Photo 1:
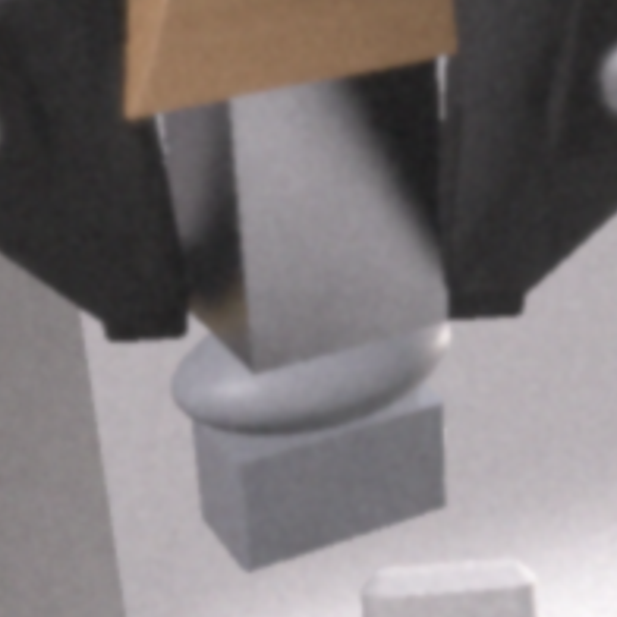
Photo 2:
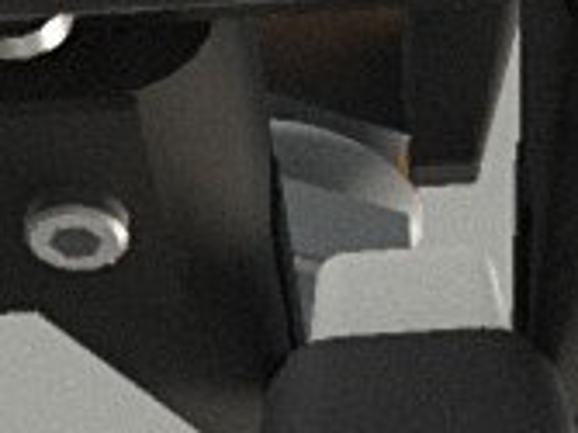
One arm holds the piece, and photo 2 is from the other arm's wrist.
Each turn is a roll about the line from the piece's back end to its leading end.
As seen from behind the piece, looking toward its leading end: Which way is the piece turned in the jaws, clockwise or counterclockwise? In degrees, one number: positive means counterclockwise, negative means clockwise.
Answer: +25
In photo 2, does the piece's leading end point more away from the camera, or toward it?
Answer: Toward
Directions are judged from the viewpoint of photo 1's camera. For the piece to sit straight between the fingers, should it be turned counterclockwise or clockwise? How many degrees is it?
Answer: Clockwise, 25°
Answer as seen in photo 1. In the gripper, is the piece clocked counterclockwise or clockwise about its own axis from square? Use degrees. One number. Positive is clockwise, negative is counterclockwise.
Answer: -25
